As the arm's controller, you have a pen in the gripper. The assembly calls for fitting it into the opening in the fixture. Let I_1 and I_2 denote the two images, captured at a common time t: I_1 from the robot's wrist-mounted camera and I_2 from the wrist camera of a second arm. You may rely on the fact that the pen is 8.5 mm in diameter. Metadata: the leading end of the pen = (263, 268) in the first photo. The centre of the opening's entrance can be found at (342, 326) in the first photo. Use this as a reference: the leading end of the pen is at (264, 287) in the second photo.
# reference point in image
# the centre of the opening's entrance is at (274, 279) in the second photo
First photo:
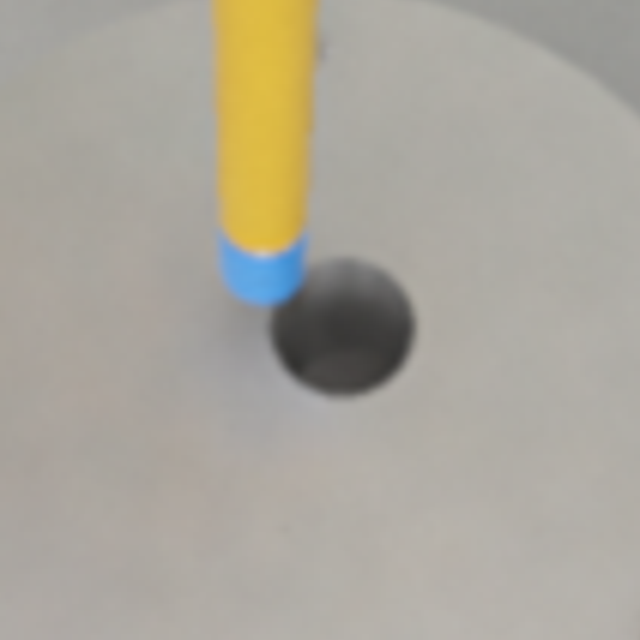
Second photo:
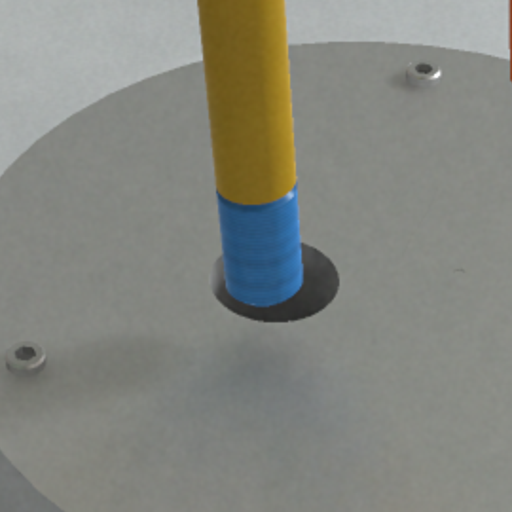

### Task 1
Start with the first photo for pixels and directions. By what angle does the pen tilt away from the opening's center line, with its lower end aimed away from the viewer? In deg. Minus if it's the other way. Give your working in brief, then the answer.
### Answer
If it were straight, the pen would be seen about 17° from end-on
It's seen about 21° from end-on
Its rear end leans 21 - 17 = 4° away from the viewer, so its lower end points toward the viewer
Final answer: -4

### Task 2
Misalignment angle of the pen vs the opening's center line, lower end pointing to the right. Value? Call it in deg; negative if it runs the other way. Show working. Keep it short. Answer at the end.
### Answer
Lower end at (263, 268)
50 mm back along its center line: (264, 50)
If it were straight, that would be at (225, 91)
The difference has a component of 45.1 px to the right
At about 12.11 px/mm, that's 45.1 / 12.11 = 3.7 mm
Its rear end leans asin(3.7 / 50) = 4° that way, so its lower end points to the left
Final answer: -4

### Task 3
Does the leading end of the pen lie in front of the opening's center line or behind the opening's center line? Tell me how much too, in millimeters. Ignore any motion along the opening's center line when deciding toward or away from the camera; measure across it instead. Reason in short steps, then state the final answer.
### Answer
The first photo: lower end at (263, 268), opening at (342, 326)
The second photo: lower end at (264, 287), opening at (274, 279)
Let g be the gap along the axis, d the offset away from the first photo's camera, and s the offset to the right in the first photo
s ≈ -7.0 mm
In the first photo it looks 6.9 mm out along the axis: 0.27 g + 0.96 d + 0.05 s = 6.9
In the second photo it looks -0.9 mm out along the axis: 0.76 g - 0.35 d + 0.55 s = -0.9
Solving: g = 6.5 mm, d = 5.7 mm
Final answer: behind, 5.7 mm

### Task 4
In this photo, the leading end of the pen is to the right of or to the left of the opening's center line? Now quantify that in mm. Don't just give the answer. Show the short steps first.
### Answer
Lower end at (263, 268), opening at (342, 326)
Gap along the axis ≈ 6.4 mm
Pushed straight in, it lands at (267, 286)
Its miss has a component of 67.6 px to the left
Scale that way ≈ 9.69 px/mm
Offset = 67.6 / 9.69 = 7.0 mm
Final answer: left, 7.0 mm

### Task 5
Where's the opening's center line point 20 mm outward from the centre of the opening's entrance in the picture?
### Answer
(335, 270)

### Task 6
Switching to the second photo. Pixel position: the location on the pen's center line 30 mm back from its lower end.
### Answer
(245, 52)

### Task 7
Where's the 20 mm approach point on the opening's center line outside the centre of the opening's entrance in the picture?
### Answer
(280, 138)

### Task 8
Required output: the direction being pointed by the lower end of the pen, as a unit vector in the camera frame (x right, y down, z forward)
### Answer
[0.10, 0.73, 0.68]

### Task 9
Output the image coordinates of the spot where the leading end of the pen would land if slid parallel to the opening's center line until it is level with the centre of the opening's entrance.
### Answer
(263, 330)
